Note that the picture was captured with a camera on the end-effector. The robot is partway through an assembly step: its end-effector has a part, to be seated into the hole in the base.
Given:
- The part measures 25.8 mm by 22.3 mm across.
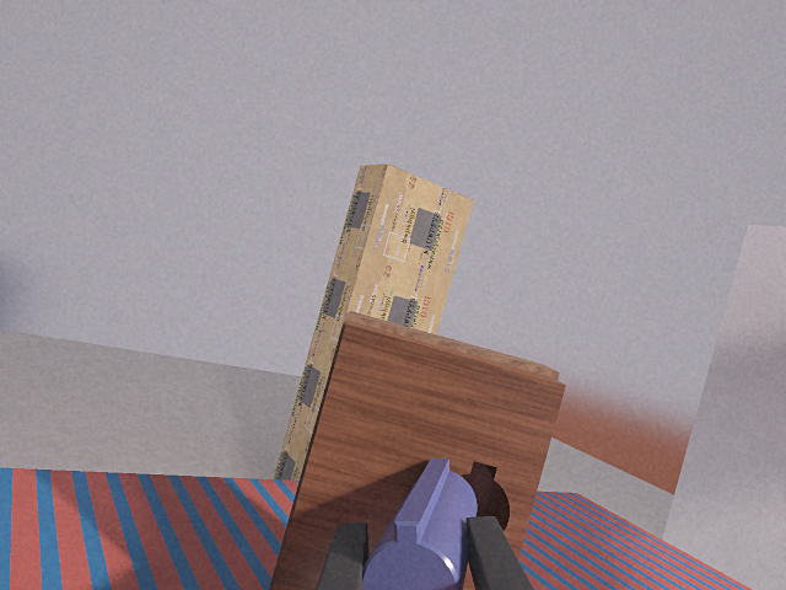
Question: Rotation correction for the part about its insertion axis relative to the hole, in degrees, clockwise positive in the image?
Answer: +18
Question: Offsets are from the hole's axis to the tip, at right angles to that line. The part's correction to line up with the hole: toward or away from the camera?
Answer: Away
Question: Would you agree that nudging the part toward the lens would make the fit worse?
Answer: Yes
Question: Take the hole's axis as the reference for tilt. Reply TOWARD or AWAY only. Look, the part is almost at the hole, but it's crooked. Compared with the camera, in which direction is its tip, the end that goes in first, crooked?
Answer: AWAY
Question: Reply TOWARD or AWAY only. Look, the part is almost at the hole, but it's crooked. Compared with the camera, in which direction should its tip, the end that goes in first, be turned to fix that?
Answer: TOWARD
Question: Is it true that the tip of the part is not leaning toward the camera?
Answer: Yes
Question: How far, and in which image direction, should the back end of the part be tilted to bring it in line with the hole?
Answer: 9° to the right
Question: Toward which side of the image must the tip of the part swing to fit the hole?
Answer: Left
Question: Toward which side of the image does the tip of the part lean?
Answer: Right
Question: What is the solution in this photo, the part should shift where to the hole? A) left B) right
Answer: B
